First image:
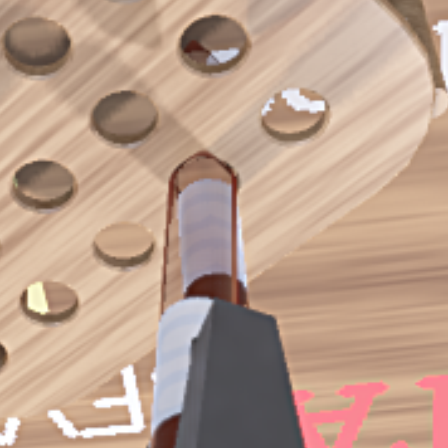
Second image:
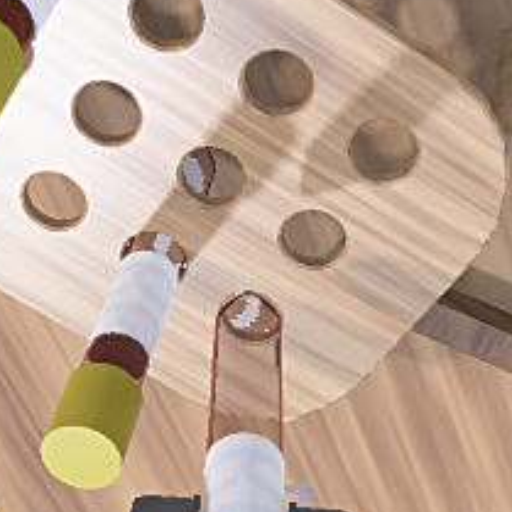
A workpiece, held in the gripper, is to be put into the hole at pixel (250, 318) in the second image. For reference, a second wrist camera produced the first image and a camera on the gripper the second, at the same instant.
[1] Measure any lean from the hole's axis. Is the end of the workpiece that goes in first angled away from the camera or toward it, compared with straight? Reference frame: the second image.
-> away
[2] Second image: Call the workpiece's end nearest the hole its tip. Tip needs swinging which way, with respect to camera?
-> Toward the camera.
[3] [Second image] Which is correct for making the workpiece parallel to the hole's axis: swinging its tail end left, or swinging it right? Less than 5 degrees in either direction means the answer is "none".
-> Left
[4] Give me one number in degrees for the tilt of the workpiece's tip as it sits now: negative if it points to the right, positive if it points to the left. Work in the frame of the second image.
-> +7°
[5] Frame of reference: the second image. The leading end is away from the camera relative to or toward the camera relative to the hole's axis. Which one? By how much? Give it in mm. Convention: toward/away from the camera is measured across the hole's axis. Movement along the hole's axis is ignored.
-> Toward, 14.0 mm
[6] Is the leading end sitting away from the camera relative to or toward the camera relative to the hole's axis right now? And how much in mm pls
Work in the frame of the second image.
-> Toward, 14.0 mm
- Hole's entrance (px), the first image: x=294, y=117
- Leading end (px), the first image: x=203, y=156
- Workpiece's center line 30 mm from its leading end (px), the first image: x=199, y=293
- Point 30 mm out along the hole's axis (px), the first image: x=319, y=272
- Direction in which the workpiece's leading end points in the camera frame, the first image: [0.07, -0.61, 0.79]
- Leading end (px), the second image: x=248, y=297
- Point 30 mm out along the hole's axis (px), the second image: x=212, y=457
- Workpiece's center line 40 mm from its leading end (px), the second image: x=244, y=481
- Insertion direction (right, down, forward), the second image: [0.21, -0.69, 0.70]
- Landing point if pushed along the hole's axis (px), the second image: x=266, y=234
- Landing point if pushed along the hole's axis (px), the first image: x=197, y=86
